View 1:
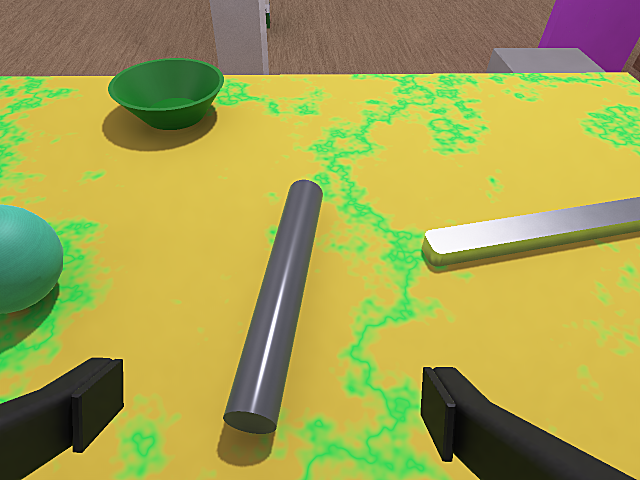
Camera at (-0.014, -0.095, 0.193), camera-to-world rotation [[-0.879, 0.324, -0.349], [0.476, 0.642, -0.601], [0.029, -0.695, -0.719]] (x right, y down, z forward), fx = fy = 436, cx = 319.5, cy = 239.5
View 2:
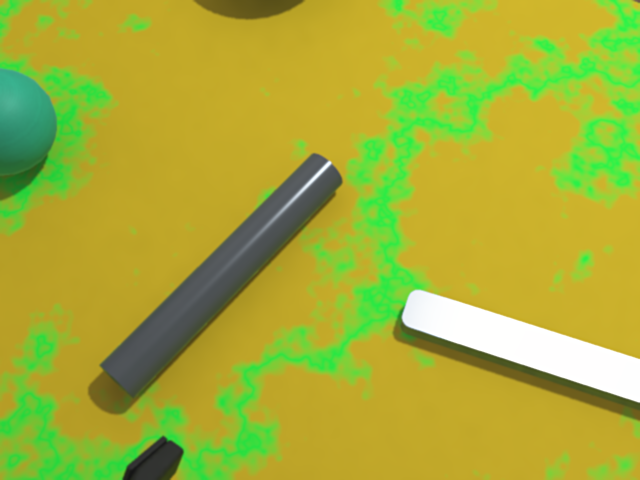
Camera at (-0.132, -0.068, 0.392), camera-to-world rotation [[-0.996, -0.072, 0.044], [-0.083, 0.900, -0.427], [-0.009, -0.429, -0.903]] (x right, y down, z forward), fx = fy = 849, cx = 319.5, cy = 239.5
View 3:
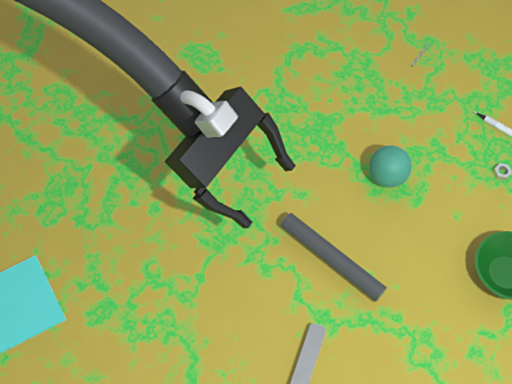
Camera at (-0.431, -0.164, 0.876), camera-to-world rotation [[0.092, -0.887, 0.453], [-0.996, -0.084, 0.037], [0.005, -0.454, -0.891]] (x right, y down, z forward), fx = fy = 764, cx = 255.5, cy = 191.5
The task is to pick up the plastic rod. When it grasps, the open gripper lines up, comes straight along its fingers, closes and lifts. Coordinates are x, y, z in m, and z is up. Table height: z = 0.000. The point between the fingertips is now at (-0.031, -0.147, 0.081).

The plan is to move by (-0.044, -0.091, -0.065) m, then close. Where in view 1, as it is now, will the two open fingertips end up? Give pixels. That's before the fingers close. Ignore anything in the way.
(209, 260) and (358, 264)

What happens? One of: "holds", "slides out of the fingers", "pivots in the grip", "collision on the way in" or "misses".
holds
